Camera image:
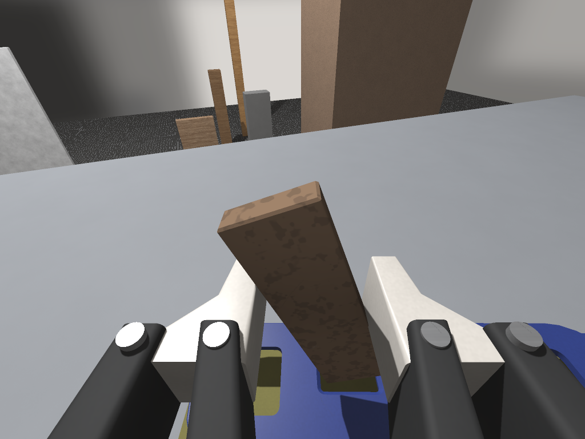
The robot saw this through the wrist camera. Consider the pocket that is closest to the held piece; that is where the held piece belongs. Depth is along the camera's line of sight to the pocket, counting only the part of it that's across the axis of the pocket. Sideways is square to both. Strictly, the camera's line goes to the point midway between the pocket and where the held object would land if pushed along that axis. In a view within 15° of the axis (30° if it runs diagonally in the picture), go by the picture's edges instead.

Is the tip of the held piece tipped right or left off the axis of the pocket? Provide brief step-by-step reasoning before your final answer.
Tip at (354, 369)
50 mm back along its center line: (307, 281)
If it were straight, that would be at (381, 270)
The difference has a component of 66.5 px left
At about 4.36 px/mm, that's 66.5 / 4.36 = 15.3 mm
Its tail end leans asin(15.3 / 50) = 18° that way, so its tip points right
Answer: Right
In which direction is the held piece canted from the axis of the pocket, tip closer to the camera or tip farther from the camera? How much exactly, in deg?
Farther, 9 degrees
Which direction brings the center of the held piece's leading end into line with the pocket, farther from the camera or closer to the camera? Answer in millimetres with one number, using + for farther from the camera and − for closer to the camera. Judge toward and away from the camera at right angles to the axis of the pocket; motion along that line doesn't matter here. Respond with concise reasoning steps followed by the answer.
Tip at (354, 369), pocket at (348, 378)
Gap along the axis ≈ 14.1 mm
Pushed straight in, it lands at (350, 386)
Its miss has a component of 6.9 px closer to the camera
Scale that way ≈ 2.7 px/mm
Offset = 6.9 / 2.7 = 2.6 mm
Answer: 2.6
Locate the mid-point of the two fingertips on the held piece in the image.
(314, 280)
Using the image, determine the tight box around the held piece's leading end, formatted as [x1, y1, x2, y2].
[327, 356, 385, 382]
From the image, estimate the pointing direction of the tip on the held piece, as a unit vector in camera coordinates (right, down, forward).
[0.36, 0.75, 0.56]
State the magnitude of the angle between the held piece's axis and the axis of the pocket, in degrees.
20 degrees
